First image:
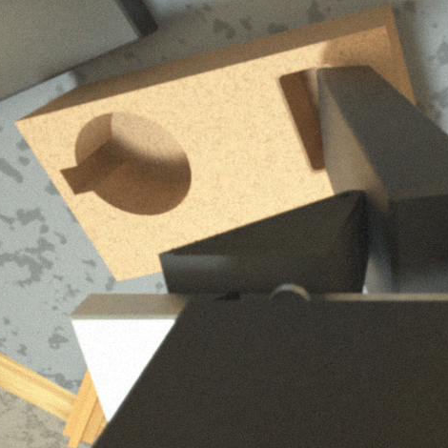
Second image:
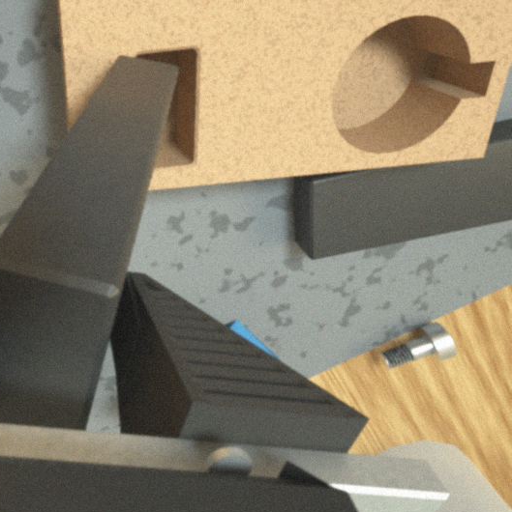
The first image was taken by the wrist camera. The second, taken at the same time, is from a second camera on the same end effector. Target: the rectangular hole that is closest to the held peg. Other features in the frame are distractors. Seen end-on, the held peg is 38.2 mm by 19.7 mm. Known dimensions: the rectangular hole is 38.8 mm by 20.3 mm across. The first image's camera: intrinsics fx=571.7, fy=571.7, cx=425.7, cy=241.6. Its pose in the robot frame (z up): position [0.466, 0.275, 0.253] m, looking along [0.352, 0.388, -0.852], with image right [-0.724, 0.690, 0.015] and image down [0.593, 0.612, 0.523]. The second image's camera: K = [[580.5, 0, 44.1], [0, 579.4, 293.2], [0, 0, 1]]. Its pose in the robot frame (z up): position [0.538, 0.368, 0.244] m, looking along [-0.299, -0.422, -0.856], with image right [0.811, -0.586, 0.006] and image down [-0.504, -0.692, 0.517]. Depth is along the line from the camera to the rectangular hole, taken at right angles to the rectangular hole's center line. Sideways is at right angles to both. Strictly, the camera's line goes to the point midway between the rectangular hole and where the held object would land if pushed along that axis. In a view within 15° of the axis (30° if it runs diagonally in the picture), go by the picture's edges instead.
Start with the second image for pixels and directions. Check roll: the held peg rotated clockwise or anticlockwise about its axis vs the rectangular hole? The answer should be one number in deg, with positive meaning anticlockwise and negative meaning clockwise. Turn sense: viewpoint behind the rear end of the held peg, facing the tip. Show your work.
Across its tip, its midline runs from (110, 113) to (161, 124)
Matched to the rectangular hole, that would run from (109, 119) to (162, 118)
So it's rolled about 14° clockwise
Final answer: -14
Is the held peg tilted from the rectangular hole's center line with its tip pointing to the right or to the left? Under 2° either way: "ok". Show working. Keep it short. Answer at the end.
Tip at (135, 119)
50 mm back along its center line: (111, 179)
If it were straight, that would be at (163, 169)
The difference has a component of 49.3 px to the left
At about 3.86 px/mm, that's 49.3 / 3.86 = 12.8 mm
Its rear end leans asin(12.8 / 50) = 15° that way, so its tip points to the right
Final answer: right
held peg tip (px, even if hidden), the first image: (347, 119)
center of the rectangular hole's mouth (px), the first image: (321, 120)
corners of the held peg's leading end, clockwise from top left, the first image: (319, 70), (368, 67), (373, 164), (328, 168)
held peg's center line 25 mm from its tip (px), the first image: (358, 137)
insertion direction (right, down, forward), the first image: [-0.01, -0.52, 0.85]
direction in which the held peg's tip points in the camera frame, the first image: [-0.26, -0.42, 0.87]
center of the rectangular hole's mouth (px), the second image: (165, 112)
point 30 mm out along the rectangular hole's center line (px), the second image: (184, 138)
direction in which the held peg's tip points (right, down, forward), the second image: [0.25, -0.55, 0.79]
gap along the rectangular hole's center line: 5.0 mm
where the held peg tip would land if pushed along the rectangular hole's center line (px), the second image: (133, 115)
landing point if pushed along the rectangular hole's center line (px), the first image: (348, 115)
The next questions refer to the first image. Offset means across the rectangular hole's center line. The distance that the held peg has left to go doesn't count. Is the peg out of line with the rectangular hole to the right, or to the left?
right
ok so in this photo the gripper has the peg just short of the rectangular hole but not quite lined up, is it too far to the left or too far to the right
too far to the right
